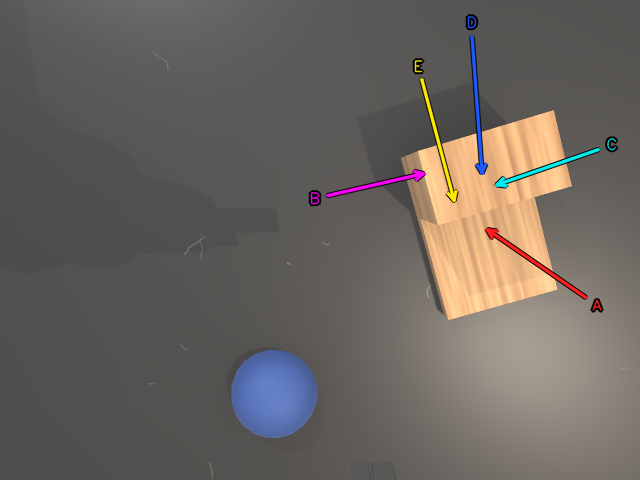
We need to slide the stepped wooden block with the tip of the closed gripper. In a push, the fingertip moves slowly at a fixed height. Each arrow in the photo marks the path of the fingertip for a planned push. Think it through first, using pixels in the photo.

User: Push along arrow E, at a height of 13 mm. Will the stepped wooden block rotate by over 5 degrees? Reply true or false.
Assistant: Center of mass: (479, 191)
Path: (421, 79) to (454, 200)
Looking along the push, its line passes 11 mm right of the center of mass.
Pushing on the right turns it counterclockwise.
Answer: true
